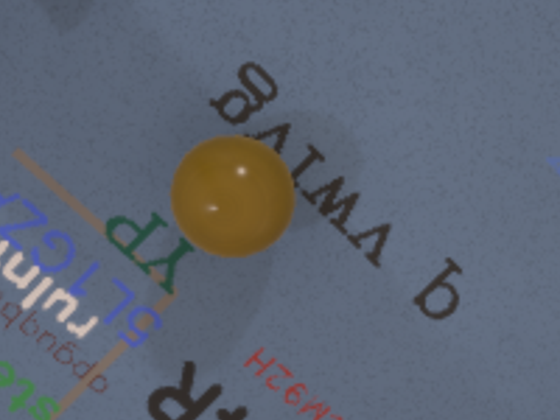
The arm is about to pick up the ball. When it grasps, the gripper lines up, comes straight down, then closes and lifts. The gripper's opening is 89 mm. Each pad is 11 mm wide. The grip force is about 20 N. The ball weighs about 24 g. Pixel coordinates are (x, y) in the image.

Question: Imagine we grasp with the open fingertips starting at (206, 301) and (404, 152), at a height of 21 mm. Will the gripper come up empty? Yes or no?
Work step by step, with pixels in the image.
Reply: Way in: clear.
The fingers overlap it by 11 mm from their tips.
They only catch its edge, so the first finger pushes it aside.
Answer: Yes
